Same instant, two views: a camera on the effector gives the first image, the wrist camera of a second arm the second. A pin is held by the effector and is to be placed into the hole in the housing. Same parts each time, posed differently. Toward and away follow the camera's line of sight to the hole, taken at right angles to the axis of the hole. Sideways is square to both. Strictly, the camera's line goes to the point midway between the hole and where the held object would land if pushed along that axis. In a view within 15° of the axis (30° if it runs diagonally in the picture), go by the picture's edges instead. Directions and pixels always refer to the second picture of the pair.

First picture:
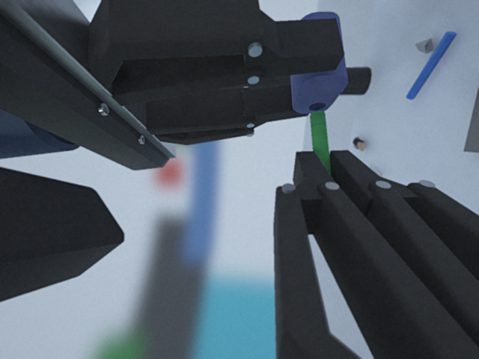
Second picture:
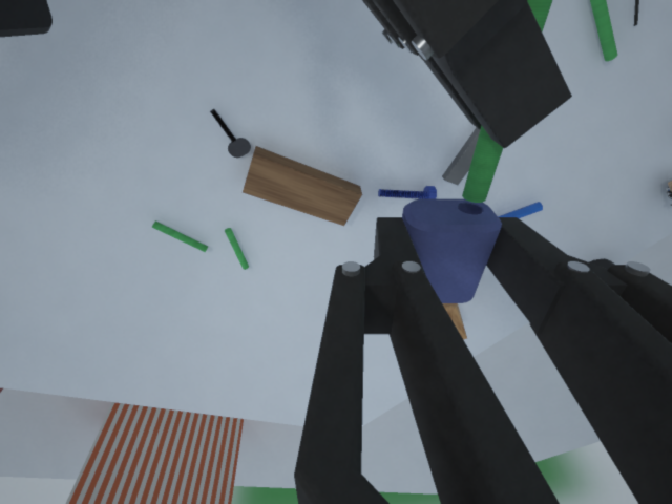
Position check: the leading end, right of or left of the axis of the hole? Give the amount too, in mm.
0.1 mm right

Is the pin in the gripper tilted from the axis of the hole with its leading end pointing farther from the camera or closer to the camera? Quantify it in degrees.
0.2° farther

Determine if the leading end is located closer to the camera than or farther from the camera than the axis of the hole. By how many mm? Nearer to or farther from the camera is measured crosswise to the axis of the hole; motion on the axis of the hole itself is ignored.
0.1 mm closer

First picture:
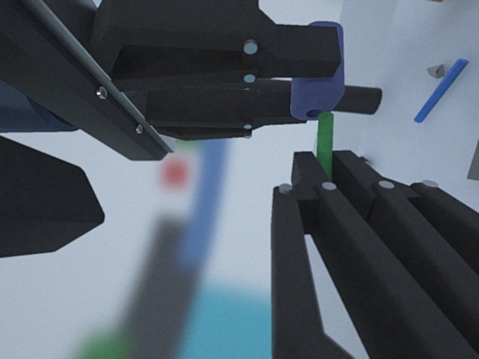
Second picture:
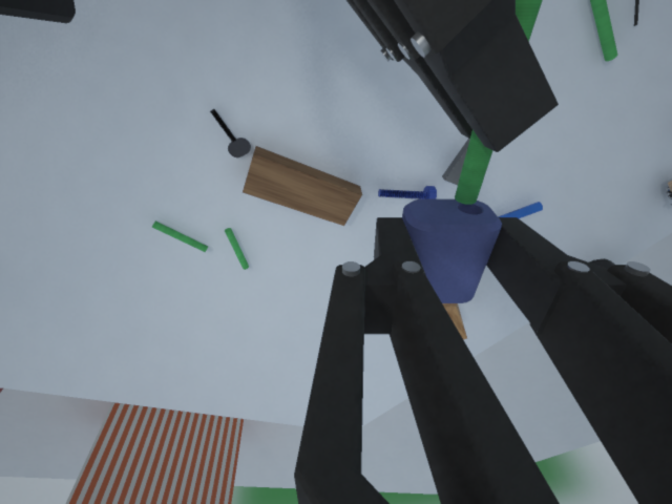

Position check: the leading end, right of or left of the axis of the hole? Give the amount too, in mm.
2.5 mm left

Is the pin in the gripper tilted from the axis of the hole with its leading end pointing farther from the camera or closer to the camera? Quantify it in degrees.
2.3° farther

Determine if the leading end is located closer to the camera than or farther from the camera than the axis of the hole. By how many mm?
5.8 mm farther

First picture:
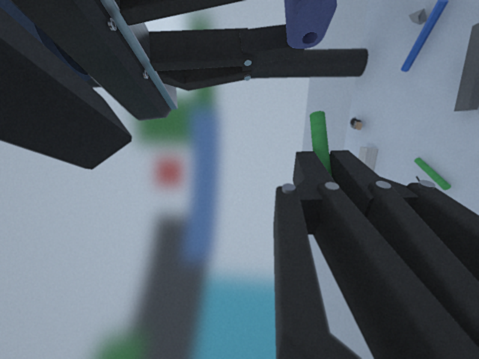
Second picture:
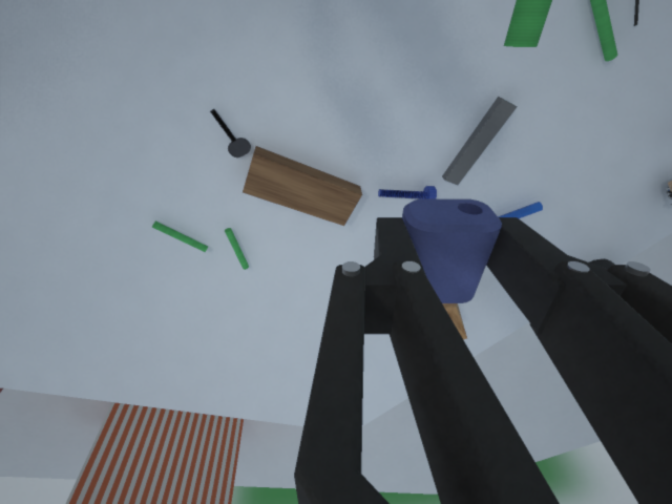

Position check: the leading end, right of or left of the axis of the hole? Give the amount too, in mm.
0.0 mm

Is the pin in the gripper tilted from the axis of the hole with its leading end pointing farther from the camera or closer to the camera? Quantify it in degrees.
0.0°

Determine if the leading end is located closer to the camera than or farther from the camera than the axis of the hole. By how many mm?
0.0 mm

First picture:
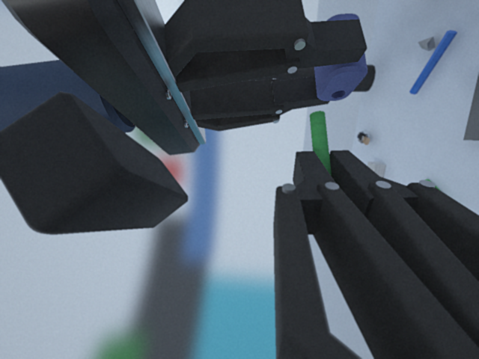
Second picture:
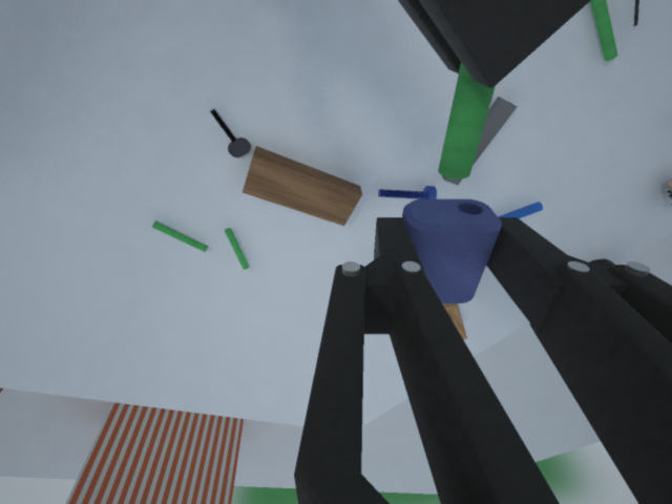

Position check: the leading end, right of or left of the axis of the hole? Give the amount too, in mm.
7.0 mm left

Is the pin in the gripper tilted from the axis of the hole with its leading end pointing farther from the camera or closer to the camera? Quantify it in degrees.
0.0°

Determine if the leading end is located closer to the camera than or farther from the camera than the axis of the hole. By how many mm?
26.2 mm closer

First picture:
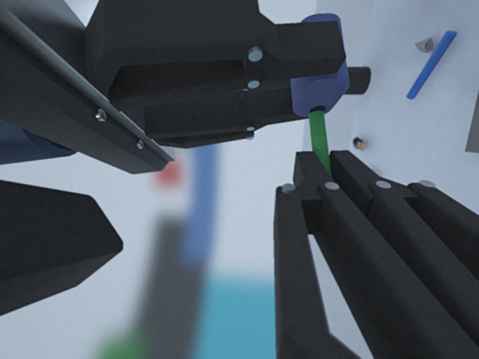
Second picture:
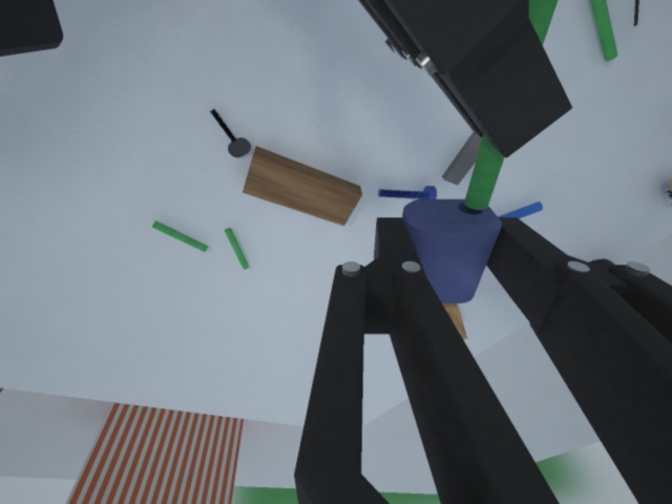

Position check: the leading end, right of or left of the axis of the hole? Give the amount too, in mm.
1.3 mm right

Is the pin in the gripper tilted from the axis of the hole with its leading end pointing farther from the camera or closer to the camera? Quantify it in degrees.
0.5° closer

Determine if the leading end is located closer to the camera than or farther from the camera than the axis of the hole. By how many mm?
0.1 mm closer
